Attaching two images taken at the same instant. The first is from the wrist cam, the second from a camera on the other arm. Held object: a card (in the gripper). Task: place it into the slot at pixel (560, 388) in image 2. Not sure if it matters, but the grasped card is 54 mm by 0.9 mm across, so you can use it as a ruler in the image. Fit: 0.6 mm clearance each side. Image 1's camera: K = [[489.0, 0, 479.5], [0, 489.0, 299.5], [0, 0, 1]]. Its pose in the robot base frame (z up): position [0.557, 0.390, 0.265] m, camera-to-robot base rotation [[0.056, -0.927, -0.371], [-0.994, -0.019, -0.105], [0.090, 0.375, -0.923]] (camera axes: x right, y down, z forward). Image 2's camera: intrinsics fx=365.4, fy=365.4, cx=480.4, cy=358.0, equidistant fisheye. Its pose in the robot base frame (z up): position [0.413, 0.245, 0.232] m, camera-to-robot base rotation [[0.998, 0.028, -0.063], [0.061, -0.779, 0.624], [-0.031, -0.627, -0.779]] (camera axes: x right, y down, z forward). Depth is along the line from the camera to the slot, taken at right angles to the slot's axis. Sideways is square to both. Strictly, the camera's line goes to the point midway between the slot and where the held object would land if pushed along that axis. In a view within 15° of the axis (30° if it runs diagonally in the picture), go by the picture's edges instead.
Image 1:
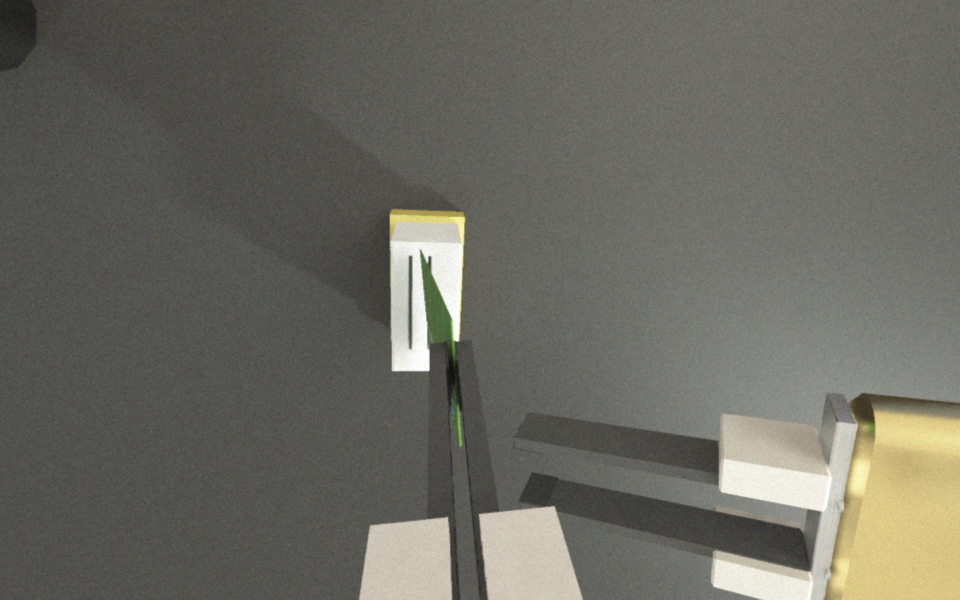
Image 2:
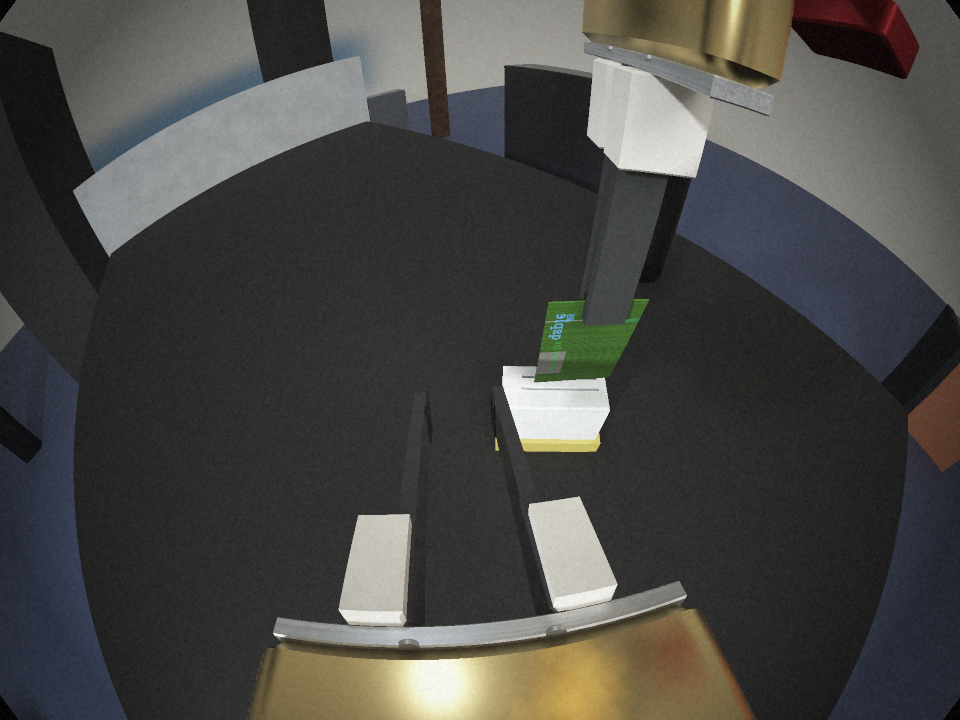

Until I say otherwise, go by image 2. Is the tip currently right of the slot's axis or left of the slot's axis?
right
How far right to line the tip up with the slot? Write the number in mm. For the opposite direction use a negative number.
-6.1
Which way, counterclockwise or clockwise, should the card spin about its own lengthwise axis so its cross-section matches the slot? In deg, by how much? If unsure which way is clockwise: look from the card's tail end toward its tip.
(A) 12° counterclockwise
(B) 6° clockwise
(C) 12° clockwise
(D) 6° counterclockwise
B
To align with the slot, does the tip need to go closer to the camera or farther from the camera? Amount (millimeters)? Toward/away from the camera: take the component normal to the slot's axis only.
closer, 4.1 mm
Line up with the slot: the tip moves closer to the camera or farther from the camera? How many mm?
closer, 4.1 mm
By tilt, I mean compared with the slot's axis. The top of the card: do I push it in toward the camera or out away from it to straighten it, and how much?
Out away from the camera, 8 degrees
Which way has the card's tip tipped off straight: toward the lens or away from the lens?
Away from the lens, by 8°.
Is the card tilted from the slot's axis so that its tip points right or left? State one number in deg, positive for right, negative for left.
-2
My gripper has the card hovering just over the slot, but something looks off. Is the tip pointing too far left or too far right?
Too far left.
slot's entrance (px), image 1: [428, 304]
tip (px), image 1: [424, 298]
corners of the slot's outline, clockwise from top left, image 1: [427, 256], [431, 256], [429, 349], [426, 349]
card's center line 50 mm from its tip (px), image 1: [440, 342]
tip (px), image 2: [572, 379]
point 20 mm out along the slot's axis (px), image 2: [565, 371]
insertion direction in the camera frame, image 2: [0.03, 0.63, 0.78]
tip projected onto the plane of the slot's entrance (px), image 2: [570, 386]
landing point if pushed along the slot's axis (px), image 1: [425, 292]
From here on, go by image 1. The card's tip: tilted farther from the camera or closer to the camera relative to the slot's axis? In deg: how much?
0°
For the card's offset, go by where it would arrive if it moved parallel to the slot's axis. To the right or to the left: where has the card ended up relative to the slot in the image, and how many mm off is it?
To the left, 2.2 mm
